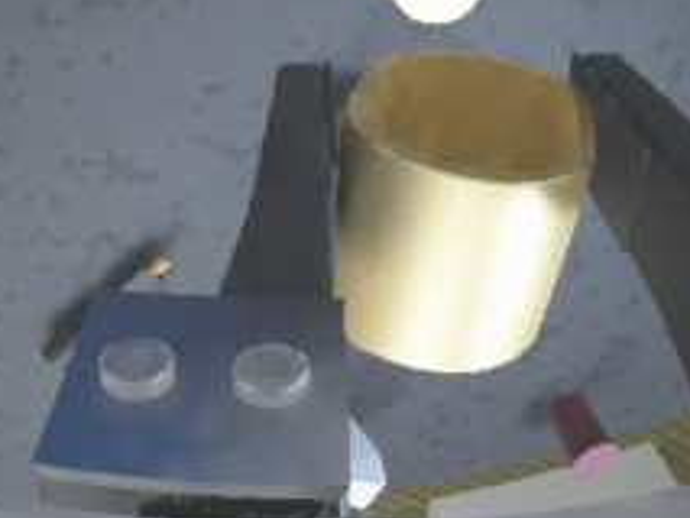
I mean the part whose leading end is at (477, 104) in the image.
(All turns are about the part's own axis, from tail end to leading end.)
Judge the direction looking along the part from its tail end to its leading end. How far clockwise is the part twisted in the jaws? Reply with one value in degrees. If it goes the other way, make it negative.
-19
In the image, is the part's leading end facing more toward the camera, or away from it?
Toward
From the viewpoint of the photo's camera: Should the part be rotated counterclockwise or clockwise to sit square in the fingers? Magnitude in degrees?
Counterclockwise, 19°
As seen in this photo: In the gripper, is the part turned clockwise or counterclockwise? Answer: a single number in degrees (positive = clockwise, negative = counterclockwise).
+19
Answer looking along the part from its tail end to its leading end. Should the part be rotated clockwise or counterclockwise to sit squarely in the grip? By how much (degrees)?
Clockwise, 19°
